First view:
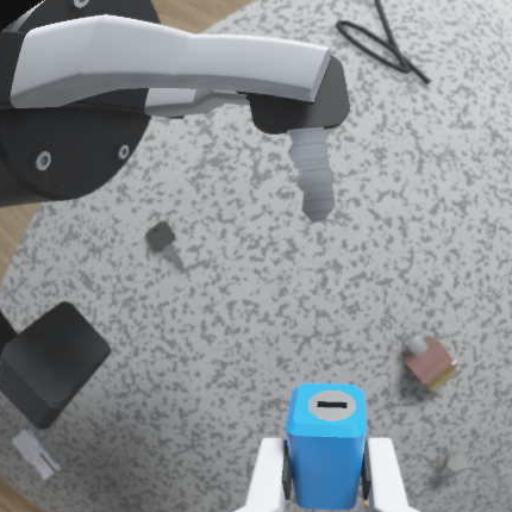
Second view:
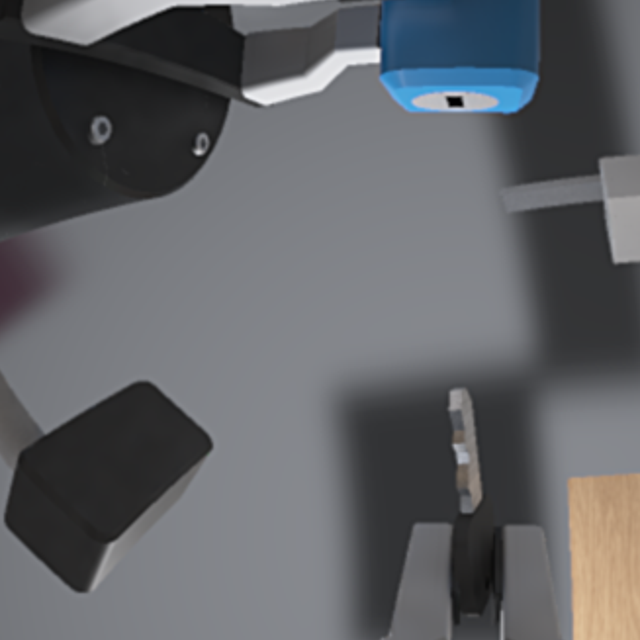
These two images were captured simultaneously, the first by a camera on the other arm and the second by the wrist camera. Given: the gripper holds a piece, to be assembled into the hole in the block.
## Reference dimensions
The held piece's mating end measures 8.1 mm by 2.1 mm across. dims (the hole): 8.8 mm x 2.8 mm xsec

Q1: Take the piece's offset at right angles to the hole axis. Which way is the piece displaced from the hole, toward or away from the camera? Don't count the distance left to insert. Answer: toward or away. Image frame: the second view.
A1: toward
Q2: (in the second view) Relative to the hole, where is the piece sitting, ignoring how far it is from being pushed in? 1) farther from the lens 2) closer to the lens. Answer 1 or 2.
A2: 2
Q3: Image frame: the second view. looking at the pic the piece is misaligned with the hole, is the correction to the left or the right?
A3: to the left
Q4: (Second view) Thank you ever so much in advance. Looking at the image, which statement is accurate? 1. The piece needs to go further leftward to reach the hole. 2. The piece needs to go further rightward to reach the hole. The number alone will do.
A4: 1
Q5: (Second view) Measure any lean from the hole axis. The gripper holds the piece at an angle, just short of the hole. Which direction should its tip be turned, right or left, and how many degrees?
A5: Right, 7 degrees
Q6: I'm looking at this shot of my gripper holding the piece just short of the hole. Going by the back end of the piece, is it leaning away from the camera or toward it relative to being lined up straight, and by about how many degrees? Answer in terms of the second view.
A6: Toward the camera, 8°
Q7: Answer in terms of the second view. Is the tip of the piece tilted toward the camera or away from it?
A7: away
